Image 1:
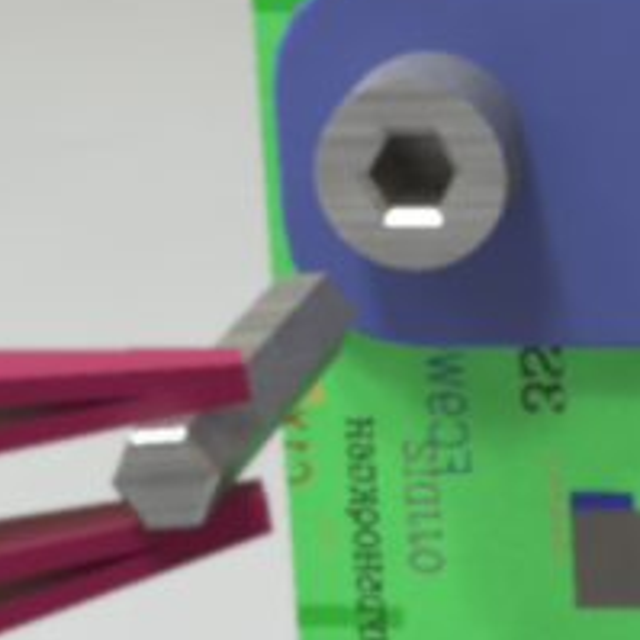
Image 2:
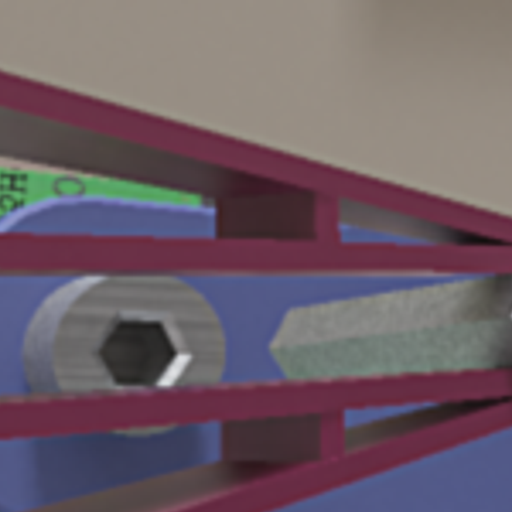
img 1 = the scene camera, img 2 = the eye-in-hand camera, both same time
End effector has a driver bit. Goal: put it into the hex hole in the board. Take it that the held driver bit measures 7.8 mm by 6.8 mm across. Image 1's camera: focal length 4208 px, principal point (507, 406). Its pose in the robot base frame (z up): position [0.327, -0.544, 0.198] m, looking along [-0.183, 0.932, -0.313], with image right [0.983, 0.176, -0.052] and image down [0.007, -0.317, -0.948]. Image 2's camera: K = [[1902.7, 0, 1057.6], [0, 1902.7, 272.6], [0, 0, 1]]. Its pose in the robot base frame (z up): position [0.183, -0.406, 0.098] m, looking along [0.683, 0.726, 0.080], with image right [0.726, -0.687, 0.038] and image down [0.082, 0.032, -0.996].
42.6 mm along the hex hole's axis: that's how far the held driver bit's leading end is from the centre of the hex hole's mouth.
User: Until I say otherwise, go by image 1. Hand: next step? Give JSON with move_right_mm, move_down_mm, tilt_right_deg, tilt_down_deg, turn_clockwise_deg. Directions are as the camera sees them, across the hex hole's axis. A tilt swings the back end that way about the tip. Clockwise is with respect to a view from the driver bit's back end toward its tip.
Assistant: {"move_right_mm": -0.6, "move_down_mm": 0.5, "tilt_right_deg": 0, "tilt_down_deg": 3, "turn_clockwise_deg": 5}

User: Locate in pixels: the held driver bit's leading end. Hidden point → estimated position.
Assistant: (310, 314)

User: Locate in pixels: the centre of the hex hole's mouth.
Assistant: (409, 175)

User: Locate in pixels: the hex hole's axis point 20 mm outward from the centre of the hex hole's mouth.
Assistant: (362, 239)

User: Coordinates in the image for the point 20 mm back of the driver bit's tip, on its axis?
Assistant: (250, 382)

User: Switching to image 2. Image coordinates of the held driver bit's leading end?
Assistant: (311, 347)

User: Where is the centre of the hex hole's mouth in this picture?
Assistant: (141, 353)

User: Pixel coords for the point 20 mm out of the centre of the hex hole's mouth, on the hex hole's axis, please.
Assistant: (210, 352)

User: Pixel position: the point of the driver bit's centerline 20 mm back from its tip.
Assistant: (410, 334)

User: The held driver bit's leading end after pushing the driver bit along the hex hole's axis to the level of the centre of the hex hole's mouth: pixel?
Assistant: (148, 348)

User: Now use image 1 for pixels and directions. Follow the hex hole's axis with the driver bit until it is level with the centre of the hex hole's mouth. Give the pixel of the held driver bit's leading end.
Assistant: (416, 170)

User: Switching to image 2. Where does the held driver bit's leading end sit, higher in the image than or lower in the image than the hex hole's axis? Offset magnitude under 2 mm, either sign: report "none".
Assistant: none

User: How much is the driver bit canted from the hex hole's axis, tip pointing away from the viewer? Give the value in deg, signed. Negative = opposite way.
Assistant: 0
